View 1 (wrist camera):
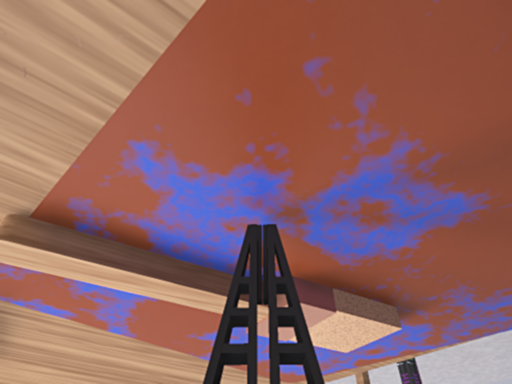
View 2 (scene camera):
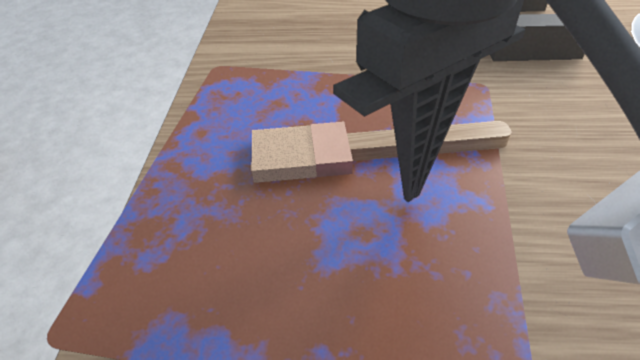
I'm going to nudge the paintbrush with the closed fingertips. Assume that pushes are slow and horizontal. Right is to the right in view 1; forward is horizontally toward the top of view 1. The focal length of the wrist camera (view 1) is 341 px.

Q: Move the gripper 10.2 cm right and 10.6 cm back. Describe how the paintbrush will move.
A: It slides along with almost no turn.
